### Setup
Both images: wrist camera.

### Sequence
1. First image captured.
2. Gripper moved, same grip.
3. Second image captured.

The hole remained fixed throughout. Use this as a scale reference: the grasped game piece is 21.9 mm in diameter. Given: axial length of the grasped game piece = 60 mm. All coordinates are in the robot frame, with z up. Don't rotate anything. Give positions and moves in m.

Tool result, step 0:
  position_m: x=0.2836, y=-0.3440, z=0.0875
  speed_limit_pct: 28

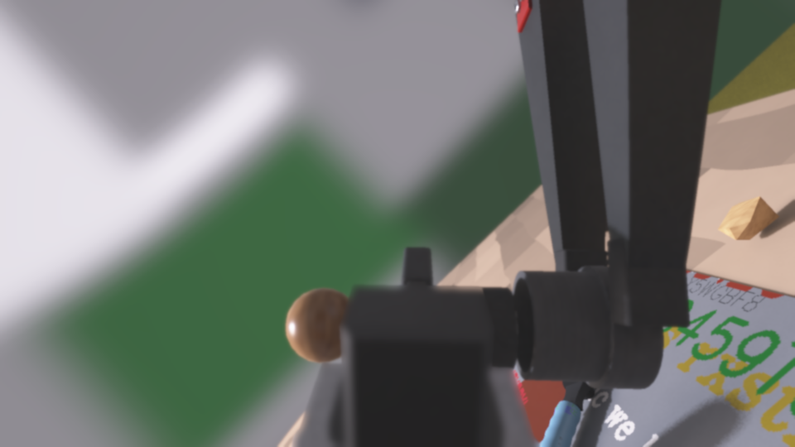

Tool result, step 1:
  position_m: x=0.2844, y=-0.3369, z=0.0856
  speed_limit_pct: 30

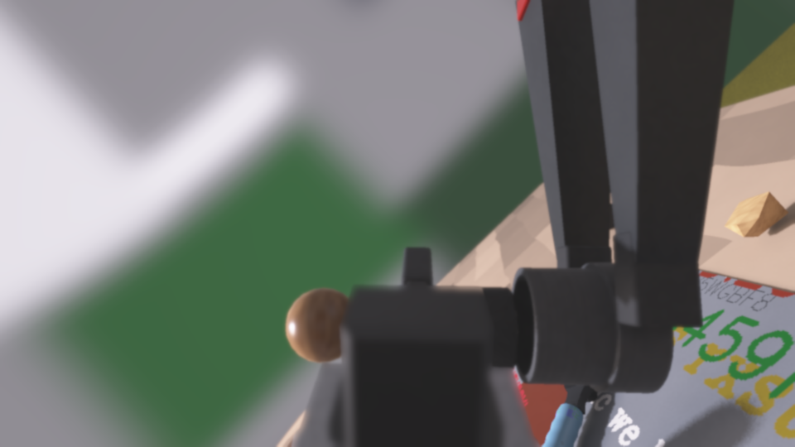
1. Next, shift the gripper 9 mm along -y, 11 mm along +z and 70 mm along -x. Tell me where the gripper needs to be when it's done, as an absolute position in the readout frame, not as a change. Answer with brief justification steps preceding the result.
Now at x=0.2844, y=-0.3369, z=0.0856
Move by x=-0.0700, y=-0.0090, z=0.0110
x: 0.2844 - 0.0700 = 0.2144
y: -0.3369 - 0.0090 = -0.3459
z: 0.0856 + 0.0110 = 0.0966
Answer: x=0.2144, y=-0.3459, z=0.0966
